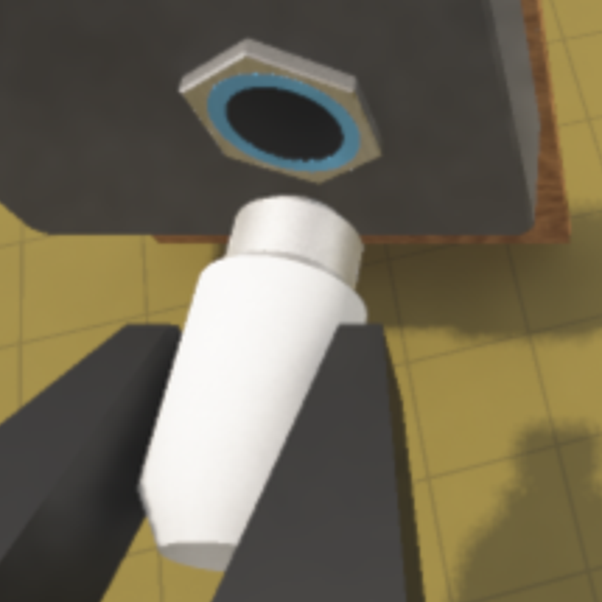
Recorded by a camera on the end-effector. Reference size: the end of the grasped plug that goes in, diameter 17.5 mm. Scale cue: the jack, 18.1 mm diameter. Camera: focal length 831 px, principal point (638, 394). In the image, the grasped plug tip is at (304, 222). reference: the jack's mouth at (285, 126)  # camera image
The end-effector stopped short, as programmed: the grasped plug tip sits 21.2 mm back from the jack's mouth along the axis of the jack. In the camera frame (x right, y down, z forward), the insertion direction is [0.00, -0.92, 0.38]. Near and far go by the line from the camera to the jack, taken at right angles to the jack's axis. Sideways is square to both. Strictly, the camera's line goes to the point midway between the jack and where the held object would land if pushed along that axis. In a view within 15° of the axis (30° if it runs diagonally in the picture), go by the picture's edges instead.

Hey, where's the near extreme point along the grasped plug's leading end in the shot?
(309, 199)
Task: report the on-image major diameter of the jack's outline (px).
123 px
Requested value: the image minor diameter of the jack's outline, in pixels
68 px
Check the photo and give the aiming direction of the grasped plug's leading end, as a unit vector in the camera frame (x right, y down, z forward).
[0.01, -0.89, 0.45]
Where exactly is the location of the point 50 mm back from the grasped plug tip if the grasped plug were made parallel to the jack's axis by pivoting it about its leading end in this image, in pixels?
(242, 557)
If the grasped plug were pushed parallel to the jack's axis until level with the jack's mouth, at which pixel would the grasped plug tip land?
(324, 110)
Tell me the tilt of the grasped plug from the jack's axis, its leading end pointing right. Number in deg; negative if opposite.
+2
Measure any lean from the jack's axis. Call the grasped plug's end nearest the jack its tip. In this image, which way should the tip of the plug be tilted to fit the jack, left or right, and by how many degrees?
Left, 2 degrees
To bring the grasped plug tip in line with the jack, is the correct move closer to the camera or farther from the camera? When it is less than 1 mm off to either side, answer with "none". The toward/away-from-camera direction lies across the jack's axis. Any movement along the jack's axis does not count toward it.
farther
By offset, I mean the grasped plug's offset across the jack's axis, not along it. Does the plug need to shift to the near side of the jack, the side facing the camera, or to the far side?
far
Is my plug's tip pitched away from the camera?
Yes.
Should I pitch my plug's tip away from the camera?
No.
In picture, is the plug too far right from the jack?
Yes
